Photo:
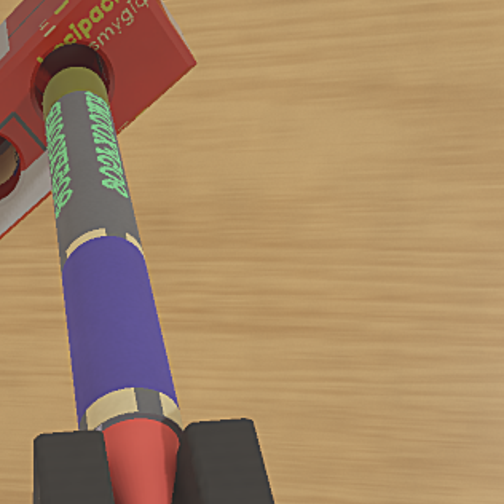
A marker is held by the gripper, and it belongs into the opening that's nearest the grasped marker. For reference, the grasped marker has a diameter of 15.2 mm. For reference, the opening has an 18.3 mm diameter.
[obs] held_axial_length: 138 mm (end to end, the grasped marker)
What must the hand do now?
It's lined up and straight, so push it straight in.
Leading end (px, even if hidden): (74, 100)
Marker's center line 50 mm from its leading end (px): (93, 211)
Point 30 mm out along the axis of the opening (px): (86, 145)
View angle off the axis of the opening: 22 degrees
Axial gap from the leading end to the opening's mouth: 6.8 mm
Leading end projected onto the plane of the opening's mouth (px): (71, 88)
